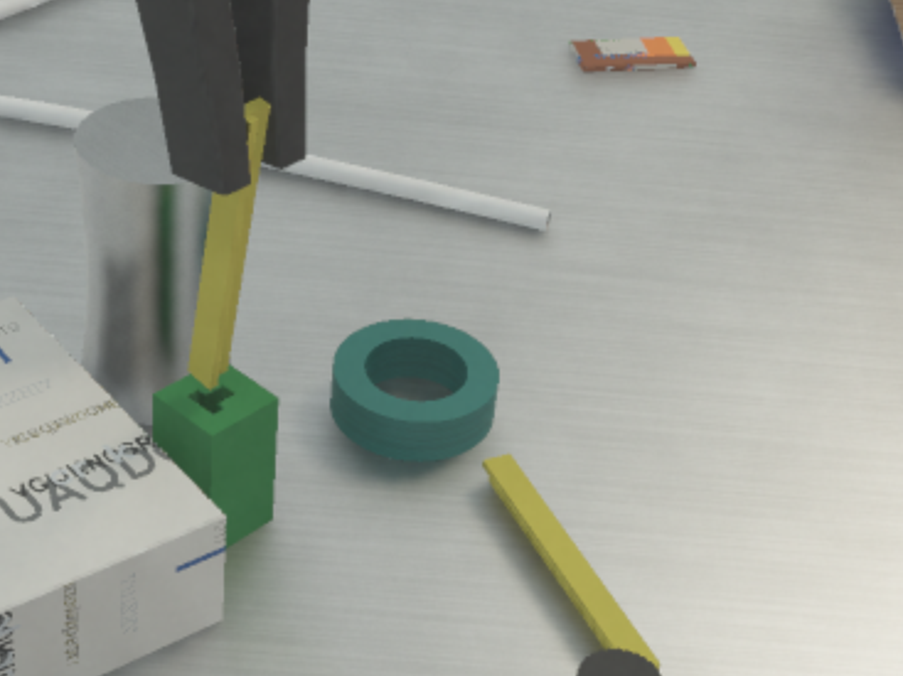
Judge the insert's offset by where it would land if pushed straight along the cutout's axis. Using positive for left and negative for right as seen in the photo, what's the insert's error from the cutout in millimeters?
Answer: +0.9 mm
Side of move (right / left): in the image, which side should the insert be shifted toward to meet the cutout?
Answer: Right
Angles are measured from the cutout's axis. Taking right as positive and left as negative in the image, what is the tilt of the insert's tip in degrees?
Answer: -5°
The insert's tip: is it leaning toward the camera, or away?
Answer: away
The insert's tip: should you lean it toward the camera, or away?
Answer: toward
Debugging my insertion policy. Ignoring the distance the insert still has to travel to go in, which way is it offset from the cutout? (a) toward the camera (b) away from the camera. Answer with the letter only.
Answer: b
